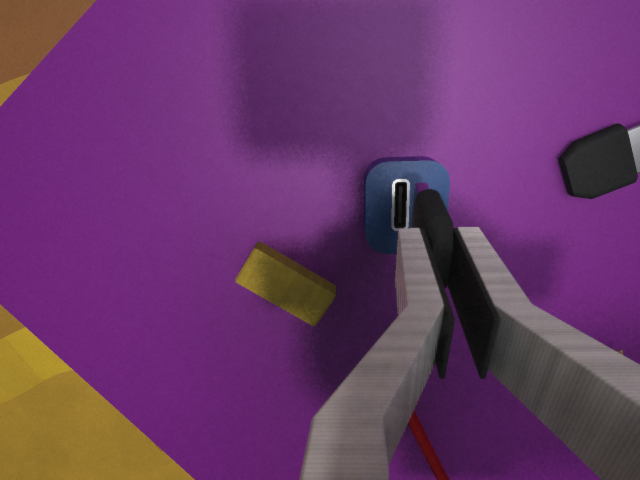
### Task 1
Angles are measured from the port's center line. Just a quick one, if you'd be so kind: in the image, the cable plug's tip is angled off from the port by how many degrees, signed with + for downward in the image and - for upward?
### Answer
-15°
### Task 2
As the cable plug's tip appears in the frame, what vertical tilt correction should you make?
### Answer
Tip tilted down
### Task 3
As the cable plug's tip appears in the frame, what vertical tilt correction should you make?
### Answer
Tip tilted down
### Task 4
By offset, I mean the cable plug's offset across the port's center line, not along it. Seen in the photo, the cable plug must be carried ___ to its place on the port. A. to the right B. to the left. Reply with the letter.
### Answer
B
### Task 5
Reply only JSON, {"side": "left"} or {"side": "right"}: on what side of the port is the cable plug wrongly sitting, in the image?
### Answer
{"side": "right"}
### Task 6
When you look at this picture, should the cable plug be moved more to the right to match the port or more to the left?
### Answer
left
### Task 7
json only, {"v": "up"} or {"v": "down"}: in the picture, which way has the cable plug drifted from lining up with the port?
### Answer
{"v": "up"}
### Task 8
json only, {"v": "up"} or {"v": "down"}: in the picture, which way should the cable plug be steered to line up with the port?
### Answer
{"v": "down"}
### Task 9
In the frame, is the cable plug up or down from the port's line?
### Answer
It's up from the line in the frame.
